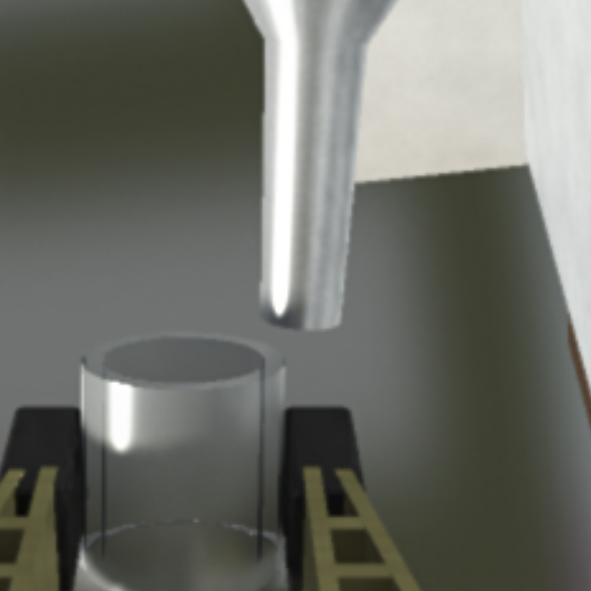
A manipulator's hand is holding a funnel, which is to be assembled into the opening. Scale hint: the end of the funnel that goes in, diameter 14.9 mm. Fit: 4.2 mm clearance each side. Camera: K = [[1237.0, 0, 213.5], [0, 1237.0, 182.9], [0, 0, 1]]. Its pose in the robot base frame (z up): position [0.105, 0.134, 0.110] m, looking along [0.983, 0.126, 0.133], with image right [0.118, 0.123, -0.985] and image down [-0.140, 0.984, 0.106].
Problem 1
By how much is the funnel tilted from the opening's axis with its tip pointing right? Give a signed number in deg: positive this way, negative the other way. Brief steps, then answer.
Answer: Tip at (300, 319)
30 mm back along its center line: (312, 121)
If it were straight, that would be at (304, 121)
The difference has a component of 7.4 px right
At about 6.8 px/mm, that's 7.4 / 6.8 = 1.1 mm
Its back end leans asin(1.1 / 30) = 2° that way, so its tip points left
Final answer: -2

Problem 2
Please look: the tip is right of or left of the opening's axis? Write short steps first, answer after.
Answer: Tip at (300, 319), opening at (183, 358)
Gap along the axis ≈ 3.4 mm
Pushed straight in, it lands at (300, 340)
Its miss has a component of 116.5 px right
Scale that way ≈ 6.79 px/mm
Offset = 116.5 / 6.79 = 17.2 mm
Final answer: Right

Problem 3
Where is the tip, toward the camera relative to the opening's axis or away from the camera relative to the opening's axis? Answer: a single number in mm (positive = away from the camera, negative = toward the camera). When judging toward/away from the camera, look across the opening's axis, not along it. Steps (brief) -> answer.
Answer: Tip at (300, 319), opening at (183, 358)
Gap along the axis ≈ 3.4 mm
Pushed straight in, it lands at (300, 340)
Its miss has a component of 20.1 px away from the camera
Scale that way ≈ 1.87 px/mm
Offset = 20.1 / 1.87 = 10.7 mm
Final answer: +10.7

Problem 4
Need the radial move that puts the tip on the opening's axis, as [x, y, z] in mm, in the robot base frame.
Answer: [-12.3, -2.1, 16.0]

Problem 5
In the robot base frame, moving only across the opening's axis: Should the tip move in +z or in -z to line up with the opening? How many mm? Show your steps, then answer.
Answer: Move right ≈ -17.2 mm, along [0.09, 0.13, -0.99]
Move away from the camera ≈ -10.7 mm, along [1.00, -0.01, 0.09]
z: -17.2 × -0.99 + -10.7 × 0.09 = 16.1 mm
Final answer: +z, 16.1 mm

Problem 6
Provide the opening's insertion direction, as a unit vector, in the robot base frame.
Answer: [0.00, 0.99, 0.13]

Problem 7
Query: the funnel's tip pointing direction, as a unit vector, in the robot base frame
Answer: [0.02, 0.99, 0.17]

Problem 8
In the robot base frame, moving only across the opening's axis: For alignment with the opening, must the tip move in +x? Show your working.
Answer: Move right ≈ -17.2 mm, along [0.09, 0.13, -0.99]
Move away from the camera ≈ -10.7 mm, along [1.00, -0.01, 0.09]
x: -17.2 × 0.09 + -10.7 × 1.0 = -12.2 mm
Final answer: No

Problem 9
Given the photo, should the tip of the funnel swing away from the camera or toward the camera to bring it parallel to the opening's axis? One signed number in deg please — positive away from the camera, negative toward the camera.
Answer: -1
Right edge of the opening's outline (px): (264, 360)
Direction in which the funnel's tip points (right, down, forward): [-0.04, 0.99, 0.16]
